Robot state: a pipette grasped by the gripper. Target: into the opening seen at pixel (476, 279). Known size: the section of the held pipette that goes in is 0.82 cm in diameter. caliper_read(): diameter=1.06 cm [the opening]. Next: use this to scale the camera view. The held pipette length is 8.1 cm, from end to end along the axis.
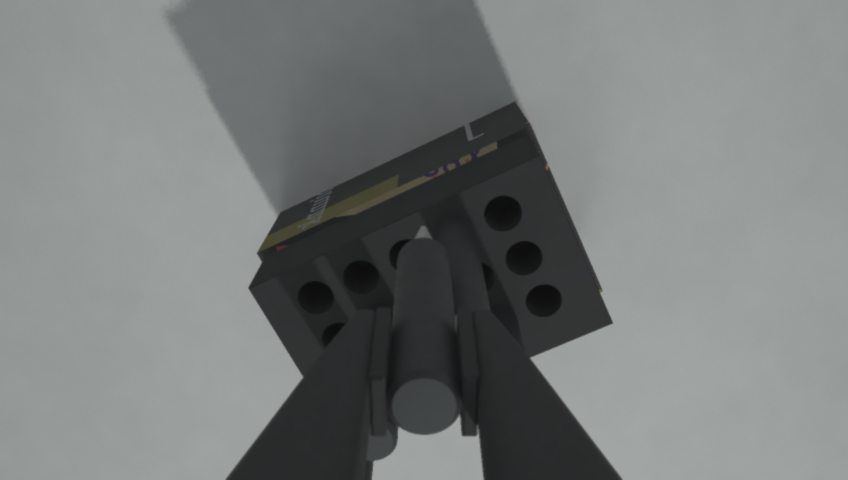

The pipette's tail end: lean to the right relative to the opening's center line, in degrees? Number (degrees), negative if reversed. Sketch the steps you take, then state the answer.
Tip at (423, 228)
50 mm back along its center line: (423, 316)
If it were straight, that would be at (423, 316)
The difference has a component of 0.8 px to the right
At about 5.22 px/mm, that's 0.8 / 5.22 = 0.2 mm
Its tail end leans asin(0.2 / 50) = 0° that way
Final answer: 0
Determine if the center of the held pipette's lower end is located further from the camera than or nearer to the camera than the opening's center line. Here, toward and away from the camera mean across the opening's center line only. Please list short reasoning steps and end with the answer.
Tip at (423, 228), opening at (476, 279)
Gap along the axis ≈ 18.1 mm
Pushed straight in, it lands at (423, 207)
Its miss has a component of 76.6 px nearer to the camera
Scale that way ≈ 3.29 px/mm
Offset = 76.6 / 3.29 = 23.3 mm
Final answer: Nearer
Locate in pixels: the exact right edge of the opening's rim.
(494, 277)
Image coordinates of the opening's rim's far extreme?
(477, 295)
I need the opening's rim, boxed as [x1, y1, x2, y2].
[458, 262, 494, 295]
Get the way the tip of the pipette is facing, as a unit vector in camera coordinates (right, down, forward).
[0.00, -0.35, 0.94]
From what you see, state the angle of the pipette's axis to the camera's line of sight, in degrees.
20 degrees
